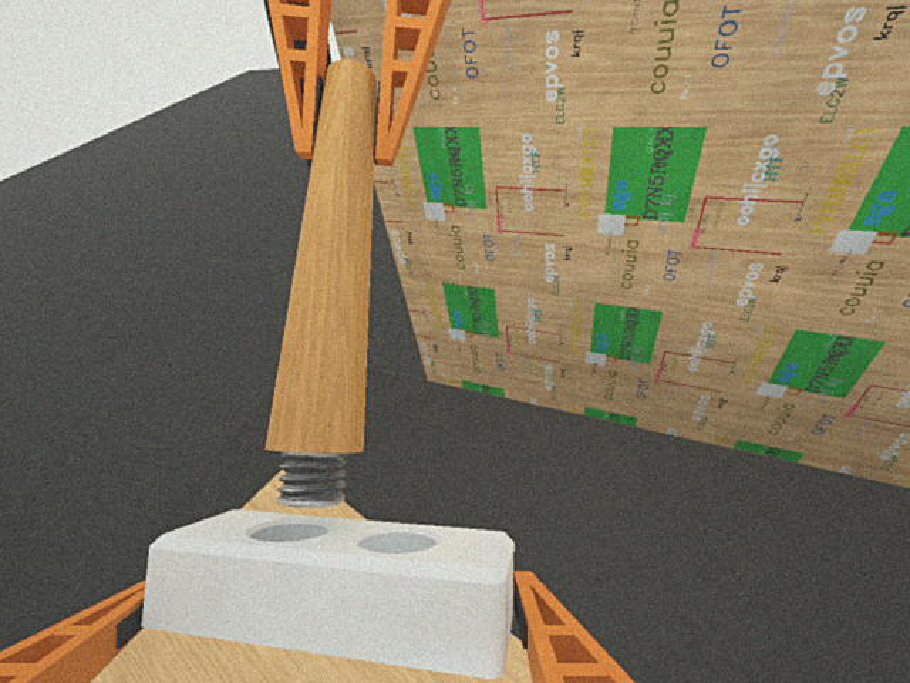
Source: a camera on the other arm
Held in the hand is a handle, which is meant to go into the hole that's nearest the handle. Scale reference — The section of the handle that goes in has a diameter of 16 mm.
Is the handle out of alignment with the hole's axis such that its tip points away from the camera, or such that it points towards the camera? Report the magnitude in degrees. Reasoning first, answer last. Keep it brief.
If it were straight, the handle would be seen about 78° from end-on
It's seen about 80° from end-on
Its rear end leans 80 - 78 = 2° away from the camera, so its tip points towards the camera
Final answer: 2° towards

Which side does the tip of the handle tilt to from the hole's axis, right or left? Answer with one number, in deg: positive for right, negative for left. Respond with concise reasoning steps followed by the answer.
Tip at (310, 501)
50 mm back along its center line: (330, 299)
If it were straight, that would be at (324, 296)
The difference has a component of 6.9 px right
At about 4.07 px/mm, that's 6.9 / 4.07 = 1.7 mm
Its rear end leans asin(1.7 / 50) = 2° that way, so its tip points left
Final answer: -2

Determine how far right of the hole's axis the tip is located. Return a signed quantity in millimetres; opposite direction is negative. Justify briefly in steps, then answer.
Tip at (310, 501), hole at (290, 528)
Gap along the axis ≈ 6.4 mm
Pushed straight in, it lands at (308, 529)
Its miss has a component of 18.3 px right
Scale that way ≈ 4.46 px/mm
Offset = 18.3 / 4.46 = 4.1 mm
Final answer: 4.1

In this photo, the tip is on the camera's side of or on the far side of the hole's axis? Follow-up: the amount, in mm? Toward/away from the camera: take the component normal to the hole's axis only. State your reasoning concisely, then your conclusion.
Tip at (310, 501), hole at (290, 528)
Gap along the axis ≈ 6.4 mm
Pushed straight in, it lands at (308, 529)
Its miss has a component of 1.9 px towards the camera
Scale that way ≈ 1.19 px/mm
Offset = 1.9 / 1.19 = 1.6 mm
Final answer: 1.6 mm to the camera's side

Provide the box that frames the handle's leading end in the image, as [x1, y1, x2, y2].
[278, 496, 341, 507]

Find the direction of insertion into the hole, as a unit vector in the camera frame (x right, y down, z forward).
[-0.03, 0.99, -0.13]

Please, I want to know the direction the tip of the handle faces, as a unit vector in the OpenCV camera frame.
[-0.04, 0.98, -0.18]

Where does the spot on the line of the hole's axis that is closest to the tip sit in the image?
(292, 500)
